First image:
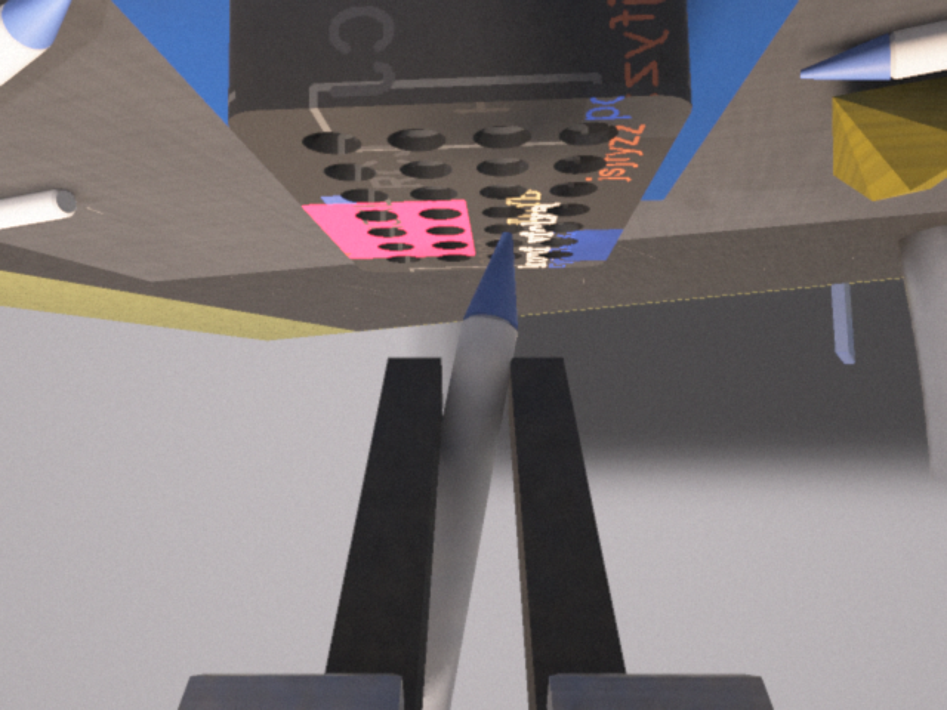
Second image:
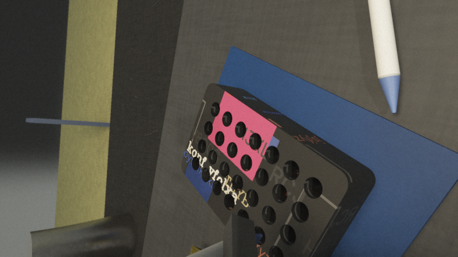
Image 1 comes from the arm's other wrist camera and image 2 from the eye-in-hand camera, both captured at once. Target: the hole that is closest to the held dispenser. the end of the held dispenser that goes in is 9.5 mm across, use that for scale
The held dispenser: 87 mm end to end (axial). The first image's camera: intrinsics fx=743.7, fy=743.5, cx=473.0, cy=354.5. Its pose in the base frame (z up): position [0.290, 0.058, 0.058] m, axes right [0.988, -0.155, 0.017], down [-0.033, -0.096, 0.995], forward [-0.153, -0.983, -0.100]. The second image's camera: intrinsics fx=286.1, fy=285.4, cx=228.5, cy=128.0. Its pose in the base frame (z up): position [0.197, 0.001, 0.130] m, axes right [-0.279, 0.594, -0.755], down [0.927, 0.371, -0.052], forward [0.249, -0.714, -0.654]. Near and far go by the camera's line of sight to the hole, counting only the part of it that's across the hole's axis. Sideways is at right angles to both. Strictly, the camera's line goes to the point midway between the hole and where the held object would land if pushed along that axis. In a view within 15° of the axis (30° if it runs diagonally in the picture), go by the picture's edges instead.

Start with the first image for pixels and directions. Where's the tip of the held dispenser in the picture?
[507, 234]
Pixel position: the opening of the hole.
[502, 137]
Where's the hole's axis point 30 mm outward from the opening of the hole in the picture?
[505, 307]
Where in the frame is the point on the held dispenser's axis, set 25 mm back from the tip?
[482, 365]
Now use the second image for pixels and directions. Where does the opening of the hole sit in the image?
[287, 234]
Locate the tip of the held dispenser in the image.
[260, 235]
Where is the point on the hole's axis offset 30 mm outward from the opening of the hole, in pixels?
[246, 247]
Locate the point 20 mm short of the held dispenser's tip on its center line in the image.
[241, 245]
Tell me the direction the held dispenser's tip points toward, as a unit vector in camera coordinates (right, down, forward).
[0.52, 0.10, 0.85]
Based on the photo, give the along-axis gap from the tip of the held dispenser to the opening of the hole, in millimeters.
16.2
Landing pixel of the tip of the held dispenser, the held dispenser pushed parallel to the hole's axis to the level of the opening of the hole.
[281, 229]
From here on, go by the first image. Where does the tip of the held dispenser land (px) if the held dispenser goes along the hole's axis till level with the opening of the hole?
[505, 146]
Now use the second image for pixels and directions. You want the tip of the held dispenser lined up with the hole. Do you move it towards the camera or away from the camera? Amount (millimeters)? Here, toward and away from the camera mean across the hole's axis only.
3.0 mm towards
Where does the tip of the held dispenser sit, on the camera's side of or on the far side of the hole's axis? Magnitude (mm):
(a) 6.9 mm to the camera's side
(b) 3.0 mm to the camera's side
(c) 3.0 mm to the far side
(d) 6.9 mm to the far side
c
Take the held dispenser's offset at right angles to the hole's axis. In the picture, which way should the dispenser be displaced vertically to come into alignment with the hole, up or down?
Down
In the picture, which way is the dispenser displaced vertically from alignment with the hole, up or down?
Up
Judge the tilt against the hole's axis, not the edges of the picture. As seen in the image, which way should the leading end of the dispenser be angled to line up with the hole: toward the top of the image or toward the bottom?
bottom
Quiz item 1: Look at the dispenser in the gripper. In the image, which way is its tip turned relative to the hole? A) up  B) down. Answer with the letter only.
A
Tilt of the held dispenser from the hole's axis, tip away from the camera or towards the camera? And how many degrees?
17.2° away
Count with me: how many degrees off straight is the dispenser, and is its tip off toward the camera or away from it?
17.2 degrees, away from the camera.
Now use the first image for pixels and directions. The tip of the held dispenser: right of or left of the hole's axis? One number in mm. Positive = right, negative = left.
+0.6
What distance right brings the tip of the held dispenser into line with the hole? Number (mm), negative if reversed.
-0.6
